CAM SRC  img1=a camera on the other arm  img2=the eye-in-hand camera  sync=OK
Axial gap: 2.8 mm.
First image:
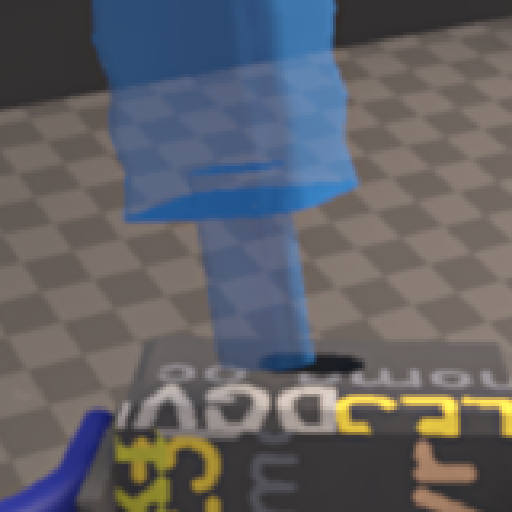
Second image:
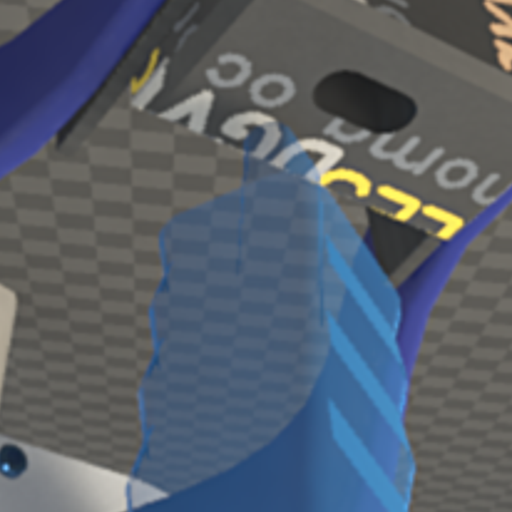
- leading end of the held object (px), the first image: [266, 363]
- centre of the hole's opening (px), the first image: [311, 364]
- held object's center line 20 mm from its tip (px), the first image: [233, 145]
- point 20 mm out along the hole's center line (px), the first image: [315, 159]
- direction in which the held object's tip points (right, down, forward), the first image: [0.14, 0.97, 0.18]
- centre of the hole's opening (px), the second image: [364, 103]
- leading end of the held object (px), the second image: [283, 158]
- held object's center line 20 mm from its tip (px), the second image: [279, 321]
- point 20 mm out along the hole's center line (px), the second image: [392, 286]
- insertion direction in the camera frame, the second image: [-0.03, -0.61, 0.80]
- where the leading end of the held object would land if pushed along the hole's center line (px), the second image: [281, 135]
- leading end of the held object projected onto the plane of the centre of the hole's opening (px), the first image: [266, 392]

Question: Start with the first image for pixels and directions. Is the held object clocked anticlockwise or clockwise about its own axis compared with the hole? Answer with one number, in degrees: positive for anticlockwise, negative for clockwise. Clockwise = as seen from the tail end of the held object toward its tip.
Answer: -26

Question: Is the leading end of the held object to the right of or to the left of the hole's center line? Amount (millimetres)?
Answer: 4.2 mm left

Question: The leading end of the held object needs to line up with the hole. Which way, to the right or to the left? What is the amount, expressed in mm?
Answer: 4.2 mm right

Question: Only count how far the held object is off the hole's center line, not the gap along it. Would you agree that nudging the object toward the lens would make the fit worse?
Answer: Yes

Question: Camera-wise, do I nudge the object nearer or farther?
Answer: farther

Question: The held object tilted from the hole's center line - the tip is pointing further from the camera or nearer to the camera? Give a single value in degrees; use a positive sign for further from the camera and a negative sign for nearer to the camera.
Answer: -6

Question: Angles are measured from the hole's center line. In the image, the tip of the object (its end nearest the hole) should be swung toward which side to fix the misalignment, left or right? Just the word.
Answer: left

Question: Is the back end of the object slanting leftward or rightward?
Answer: It slants leftward.
